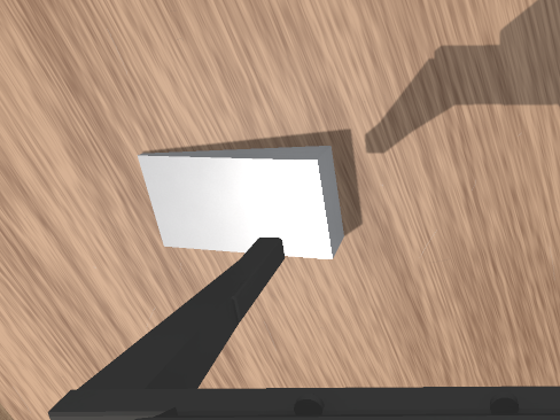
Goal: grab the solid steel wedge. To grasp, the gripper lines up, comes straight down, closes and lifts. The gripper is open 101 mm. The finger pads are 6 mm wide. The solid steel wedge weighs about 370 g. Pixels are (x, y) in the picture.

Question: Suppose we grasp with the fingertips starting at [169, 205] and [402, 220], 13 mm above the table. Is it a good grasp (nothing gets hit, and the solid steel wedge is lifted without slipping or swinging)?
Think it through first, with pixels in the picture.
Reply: Way in: clear.
The fingers overlap it by 8 mm from their tips.
They meet a corner or a slope.
That's too steep for friction to hold.
Answer: No.
